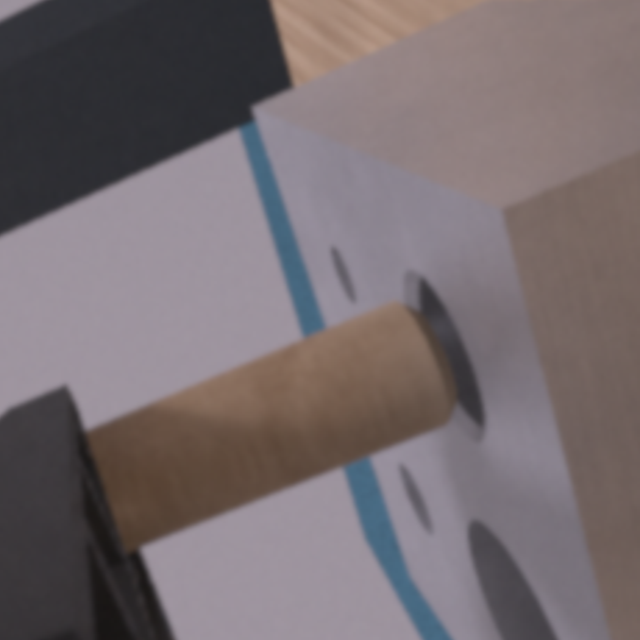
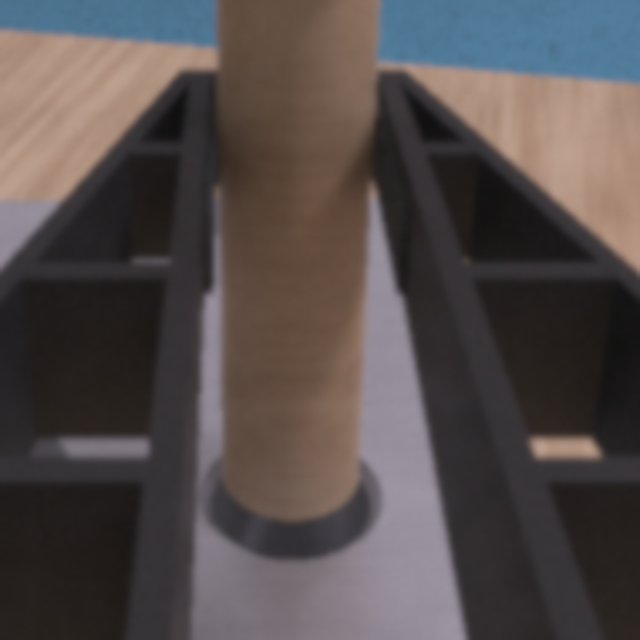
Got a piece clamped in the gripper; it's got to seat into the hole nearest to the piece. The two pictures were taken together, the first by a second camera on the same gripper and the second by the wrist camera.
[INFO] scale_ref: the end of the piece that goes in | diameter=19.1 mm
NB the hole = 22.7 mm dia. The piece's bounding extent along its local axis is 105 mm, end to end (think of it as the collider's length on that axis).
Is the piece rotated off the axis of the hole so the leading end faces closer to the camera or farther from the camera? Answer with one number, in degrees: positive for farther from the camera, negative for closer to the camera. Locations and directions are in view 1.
0
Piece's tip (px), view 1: (432, 358)
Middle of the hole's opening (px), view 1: (442, 356)
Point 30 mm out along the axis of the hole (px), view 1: (238, 438)
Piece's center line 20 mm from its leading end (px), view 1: (296, 413)
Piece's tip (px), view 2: (290, 482)
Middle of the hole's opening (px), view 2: (290, 493)
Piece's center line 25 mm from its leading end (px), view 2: (292, 335)
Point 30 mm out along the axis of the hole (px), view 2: (294, 313)
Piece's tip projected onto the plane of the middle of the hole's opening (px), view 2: (290, 488)
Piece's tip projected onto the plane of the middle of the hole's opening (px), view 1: (440, 354)
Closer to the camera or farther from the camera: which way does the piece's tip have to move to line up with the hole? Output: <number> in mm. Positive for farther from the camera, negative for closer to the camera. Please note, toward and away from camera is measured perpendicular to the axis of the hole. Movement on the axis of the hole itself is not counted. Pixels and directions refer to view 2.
-1
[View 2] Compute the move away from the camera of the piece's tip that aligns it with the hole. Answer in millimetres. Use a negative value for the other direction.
-1
